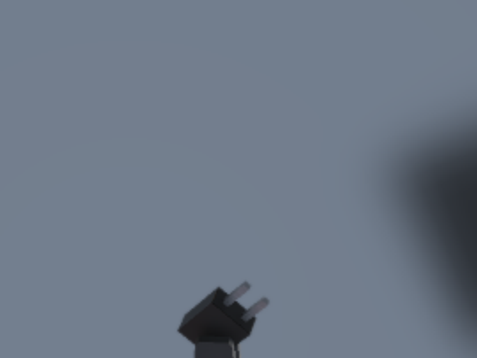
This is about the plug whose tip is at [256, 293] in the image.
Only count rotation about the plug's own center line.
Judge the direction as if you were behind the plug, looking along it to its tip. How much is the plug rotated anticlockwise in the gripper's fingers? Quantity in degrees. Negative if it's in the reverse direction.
13
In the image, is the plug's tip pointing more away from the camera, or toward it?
toward
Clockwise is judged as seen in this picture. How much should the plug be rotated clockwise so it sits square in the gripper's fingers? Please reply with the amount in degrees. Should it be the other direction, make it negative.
-13
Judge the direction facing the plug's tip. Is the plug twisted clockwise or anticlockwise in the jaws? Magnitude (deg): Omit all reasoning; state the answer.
clockwise, 13°
